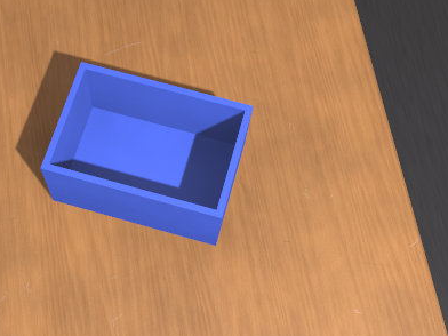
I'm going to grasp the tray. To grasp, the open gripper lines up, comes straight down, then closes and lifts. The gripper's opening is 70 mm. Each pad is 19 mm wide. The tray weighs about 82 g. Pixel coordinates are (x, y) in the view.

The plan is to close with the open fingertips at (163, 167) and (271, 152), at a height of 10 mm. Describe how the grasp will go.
It's held firmly, and lifts cleanly.
